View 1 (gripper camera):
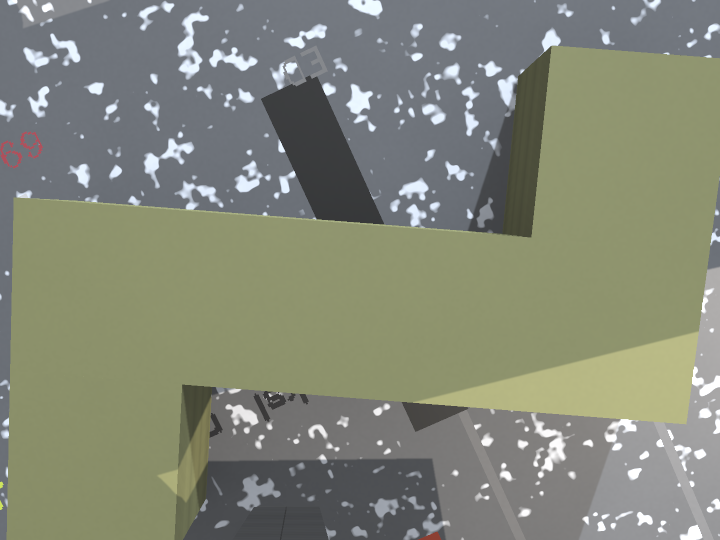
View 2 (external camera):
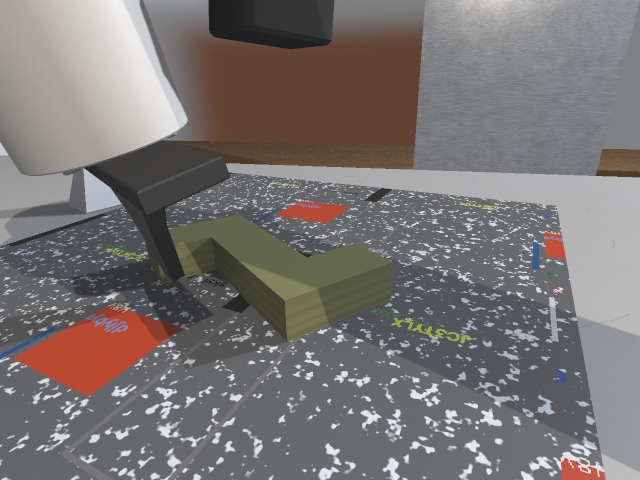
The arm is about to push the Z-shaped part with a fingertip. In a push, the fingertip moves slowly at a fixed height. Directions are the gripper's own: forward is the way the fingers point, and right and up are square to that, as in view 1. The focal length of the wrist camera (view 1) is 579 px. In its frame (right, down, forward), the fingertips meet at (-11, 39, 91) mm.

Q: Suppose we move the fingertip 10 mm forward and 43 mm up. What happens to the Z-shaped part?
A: It slides, and turns clockwise by about 15° (seen from above).

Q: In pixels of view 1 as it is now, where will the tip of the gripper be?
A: (277, 239)

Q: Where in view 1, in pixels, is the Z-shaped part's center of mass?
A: (355, 303)

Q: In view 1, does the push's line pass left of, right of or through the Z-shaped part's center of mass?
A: Left of it
